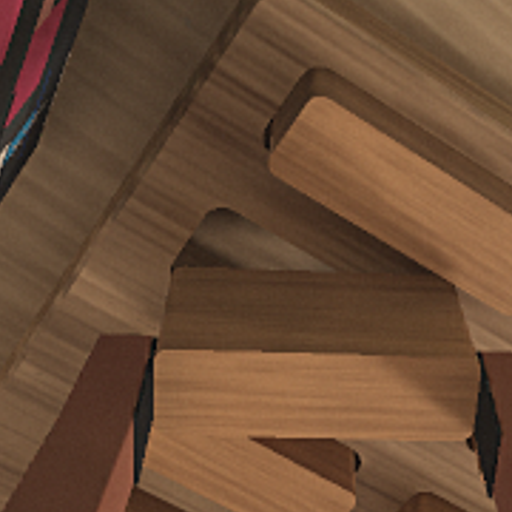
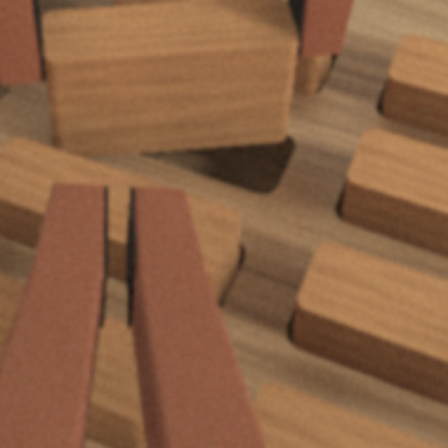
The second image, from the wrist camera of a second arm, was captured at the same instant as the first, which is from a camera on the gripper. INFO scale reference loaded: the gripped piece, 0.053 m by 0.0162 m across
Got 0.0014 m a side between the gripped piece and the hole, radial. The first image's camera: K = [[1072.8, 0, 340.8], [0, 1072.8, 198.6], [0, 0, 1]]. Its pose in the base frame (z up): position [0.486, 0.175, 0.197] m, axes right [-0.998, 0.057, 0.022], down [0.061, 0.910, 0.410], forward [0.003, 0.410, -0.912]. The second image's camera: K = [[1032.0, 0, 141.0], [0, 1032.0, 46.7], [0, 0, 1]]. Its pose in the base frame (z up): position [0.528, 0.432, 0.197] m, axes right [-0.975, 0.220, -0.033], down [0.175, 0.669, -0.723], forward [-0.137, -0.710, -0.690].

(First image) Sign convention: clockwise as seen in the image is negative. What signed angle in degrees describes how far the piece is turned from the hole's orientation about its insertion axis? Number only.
30

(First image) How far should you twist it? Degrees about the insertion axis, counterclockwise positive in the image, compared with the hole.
-30

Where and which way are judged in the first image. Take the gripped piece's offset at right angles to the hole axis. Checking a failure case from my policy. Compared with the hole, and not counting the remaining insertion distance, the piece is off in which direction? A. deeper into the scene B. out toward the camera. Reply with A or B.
B

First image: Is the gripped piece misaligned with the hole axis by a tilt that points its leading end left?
yes

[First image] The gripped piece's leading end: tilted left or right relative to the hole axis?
left

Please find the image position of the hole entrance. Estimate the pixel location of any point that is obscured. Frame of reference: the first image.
[315, 311]

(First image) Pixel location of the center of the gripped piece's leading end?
[312, 309]

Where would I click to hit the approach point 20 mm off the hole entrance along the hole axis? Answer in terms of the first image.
[315, 370]

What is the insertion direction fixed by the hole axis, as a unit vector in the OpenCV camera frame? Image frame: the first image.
[-0.02, -0.41, 0.91]

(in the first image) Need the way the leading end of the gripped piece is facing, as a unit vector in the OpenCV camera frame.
[-0.05, -0.39, 0.92]

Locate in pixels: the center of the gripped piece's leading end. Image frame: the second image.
[167, 124]

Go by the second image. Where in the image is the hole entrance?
[171, 130]

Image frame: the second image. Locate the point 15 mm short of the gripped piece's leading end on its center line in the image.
[168, 76]

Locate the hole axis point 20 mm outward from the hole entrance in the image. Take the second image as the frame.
[169, 68]

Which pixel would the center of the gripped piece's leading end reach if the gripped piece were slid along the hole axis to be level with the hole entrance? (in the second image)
[167, 127]

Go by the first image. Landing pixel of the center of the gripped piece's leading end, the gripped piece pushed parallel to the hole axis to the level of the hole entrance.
[312, 306]
